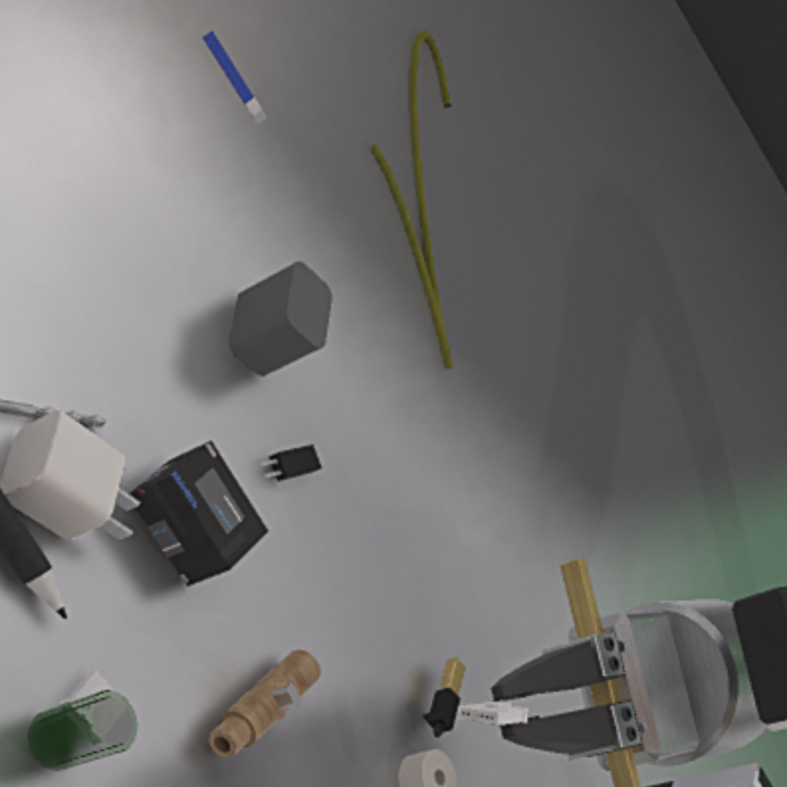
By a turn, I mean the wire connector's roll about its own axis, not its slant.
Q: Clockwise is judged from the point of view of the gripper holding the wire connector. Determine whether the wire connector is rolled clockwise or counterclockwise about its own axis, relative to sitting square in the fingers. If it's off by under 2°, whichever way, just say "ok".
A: counterclockwise
